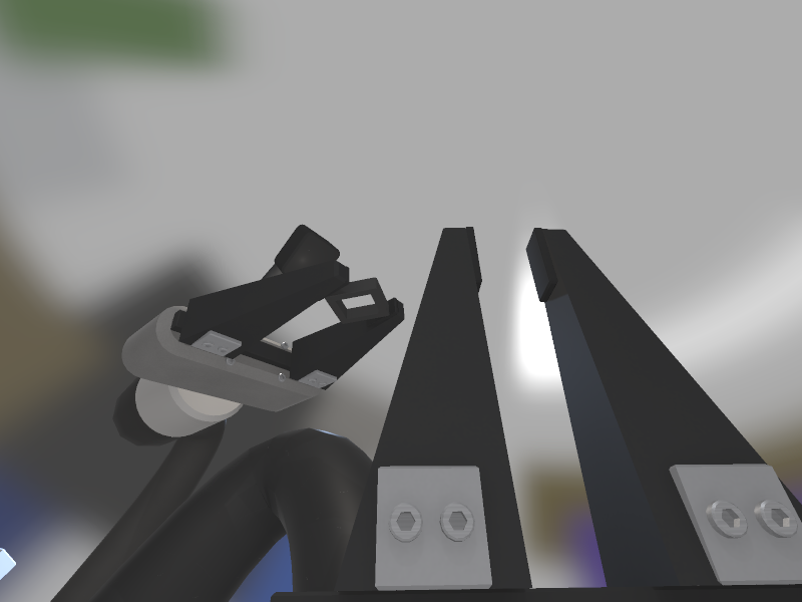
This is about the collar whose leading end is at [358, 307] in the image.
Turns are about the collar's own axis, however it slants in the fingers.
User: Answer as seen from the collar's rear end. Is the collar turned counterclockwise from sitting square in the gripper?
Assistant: yes
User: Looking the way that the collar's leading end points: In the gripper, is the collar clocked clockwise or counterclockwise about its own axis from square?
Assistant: counterclockwise
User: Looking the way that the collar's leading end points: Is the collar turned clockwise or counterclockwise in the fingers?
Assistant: counterclockwise
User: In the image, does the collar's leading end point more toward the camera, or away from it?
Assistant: toward
